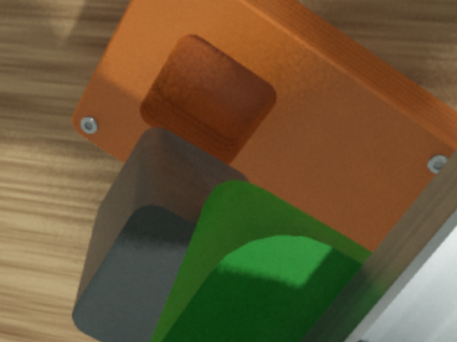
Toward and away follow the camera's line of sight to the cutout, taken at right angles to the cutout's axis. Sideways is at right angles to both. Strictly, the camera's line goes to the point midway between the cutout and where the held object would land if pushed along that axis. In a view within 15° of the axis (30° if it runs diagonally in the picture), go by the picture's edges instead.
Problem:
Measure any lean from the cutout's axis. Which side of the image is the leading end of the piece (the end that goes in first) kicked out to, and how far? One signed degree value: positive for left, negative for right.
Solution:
9.7°
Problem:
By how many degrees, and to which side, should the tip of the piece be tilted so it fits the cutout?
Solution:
9.7° to the right
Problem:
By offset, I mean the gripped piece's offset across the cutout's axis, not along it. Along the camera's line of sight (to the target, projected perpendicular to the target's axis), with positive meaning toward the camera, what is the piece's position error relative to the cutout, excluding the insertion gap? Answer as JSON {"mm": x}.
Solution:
{"mm": -8.1}
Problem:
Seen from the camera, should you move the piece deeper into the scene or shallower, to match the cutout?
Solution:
Shallower
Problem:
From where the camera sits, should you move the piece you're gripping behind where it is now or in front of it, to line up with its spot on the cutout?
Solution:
In front
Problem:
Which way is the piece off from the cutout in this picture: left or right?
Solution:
right
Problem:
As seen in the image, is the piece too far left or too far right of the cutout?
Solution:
Too far right
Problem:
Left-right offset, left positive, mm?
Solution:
-4.2 mm
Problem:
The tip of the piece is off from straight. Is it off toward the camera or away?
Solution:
away
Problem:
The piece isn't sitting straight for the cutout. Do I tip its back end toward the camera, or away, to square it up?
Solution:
Away
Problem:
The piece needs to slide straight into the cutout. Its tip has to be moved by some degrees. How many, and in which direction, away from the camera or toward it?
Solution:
16.9 degrees, toward the camera.
